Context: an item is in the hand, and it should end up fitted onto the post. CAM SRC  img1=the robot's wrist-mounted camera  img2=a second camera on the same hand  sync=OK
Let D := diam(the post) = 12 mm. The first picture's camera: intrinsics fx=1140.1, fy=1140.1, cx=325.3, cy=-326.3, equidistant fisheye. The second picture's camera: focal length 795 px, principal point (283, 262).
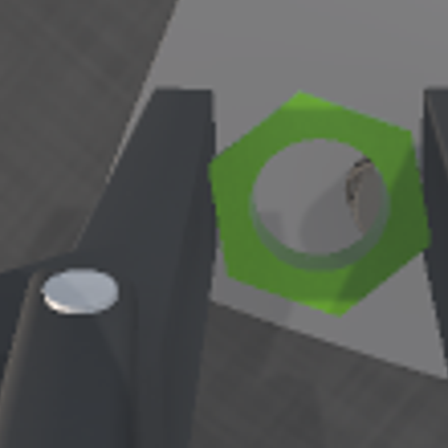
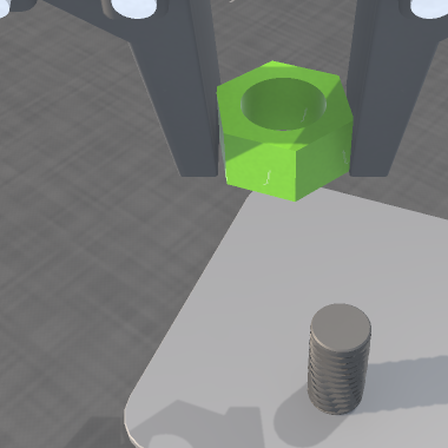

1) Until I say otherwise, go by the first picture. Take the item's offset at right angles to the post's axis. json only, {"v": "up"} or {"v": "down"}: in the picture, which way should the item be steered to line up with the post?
{"v": "down"}
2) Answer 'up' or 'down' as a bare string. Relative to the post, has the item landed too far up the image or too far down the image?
up
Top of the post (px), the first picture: (395, 205)
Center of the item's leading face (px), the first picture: (318, 193)
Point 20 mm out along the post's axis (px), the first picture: (409, 225)
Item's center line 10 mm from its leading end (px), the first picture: (319, 205)
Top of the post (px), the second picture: (341, 326)
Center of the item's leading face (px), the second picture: (283, 155)
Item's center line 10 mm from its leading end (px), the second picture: (283, 104)
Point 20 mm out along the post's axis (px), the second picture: (347, 255)
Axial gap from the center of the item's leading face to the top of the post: 37 mm
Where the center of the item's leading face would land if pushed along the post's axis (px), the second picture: (283, 301)
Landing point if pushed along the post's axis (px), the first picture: (313, 163)
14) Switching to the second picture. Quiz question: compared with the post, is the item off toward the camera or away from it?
Away from it
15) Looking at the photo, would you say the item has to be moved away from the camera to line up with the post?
No
